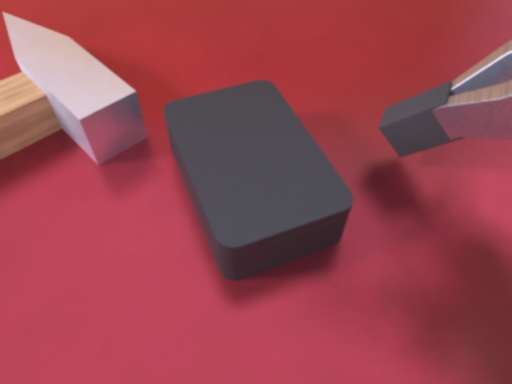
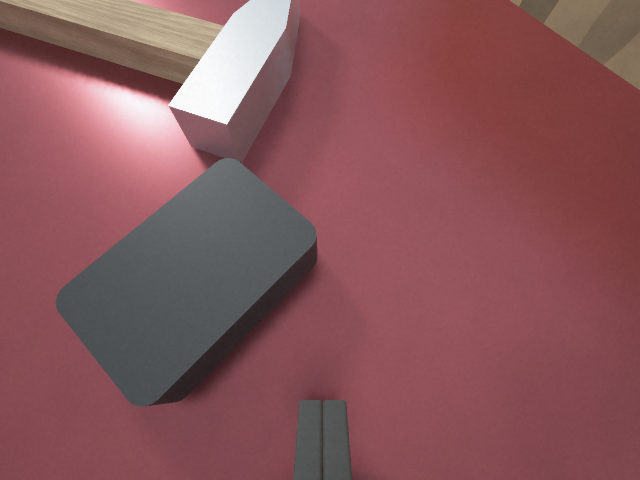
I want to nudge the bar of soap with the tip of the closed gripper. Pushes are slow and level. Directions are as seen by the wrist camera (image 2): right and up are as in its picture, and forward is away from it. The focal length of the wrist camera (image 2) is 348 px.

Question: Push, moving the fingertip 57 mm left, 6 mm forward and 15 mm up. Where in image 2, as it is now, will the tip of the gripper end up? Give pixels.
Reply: (153, 368)

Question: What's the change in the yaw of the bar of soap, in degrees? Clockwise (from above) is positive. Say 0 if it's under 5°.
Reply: 23
